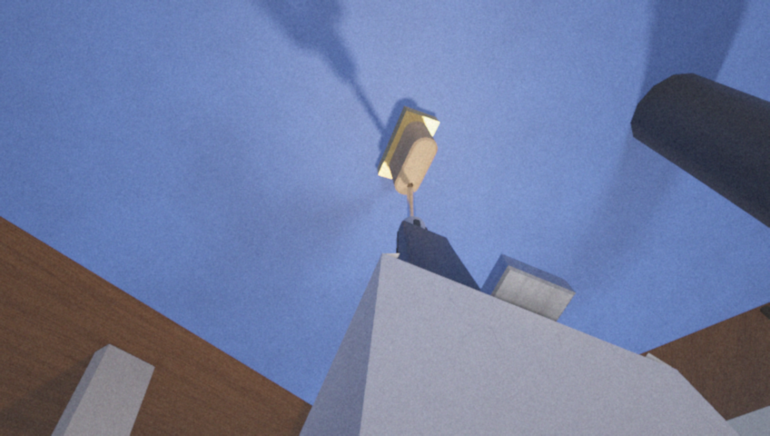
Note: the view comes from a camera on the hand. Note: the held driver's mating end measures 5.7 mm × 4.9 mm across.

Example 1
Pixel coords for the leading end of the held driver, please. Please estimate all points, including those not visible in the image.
[410, 190]
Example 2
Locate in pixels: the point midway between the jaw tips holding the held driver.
[412, 255]
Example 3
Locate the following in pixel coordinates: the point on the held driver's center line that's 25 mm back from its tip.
[410, 198]
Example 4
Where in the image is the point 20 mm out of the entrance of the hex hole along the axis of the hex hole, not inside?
[415, 199]
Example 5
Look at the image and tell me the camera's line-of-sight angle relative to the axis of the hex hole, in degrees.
34
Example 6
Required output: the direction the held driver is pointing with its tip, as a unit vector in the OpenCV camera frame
[0.05, -0.33, 0.94]
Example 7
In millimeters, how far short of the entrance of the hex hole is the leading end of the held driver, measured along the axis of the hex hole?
8 mm
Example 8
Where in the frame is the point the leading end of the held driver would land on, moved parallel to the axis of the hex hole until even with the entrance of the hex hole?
[408, 185]
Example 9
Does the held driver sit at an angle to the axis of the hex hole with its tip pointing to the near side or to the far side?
far side
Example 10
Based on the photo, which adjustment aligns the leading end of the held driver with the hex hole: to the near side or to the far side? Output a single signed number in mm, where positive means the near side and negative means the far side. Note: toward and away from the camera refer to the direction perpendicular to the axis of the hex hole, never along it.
-1
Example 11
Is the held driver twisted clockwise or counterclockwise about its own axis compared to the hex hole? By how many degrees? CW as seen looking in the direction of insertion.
Can't tell exactly from this view: probably between 24° clockwise and 17° counterclockwise. I'd look again from closer, or from another side.
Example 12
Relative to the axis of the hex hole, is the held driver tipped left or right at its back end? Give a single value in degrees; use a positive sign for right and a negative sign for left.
-4
